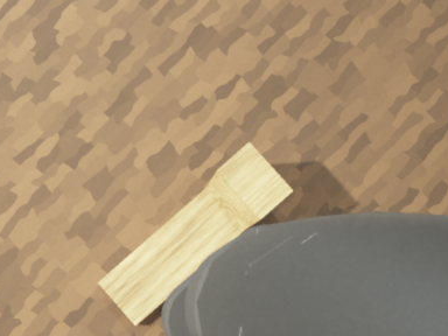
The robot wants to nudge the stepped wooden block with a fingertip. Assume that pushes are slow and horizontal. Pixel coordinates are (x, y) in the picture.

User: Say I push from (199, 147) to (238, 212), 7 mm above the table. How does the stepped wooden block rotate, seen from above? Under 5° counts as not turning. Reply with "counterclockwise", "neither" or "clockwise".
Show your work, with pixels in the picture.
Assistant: In the picture, it goes mostly down.
The center of mass is at (212, 219).
The push's line passes right of the center of mass.
Pushing down, right of the center of mass, turns it clockwise.
Answer: clockwise
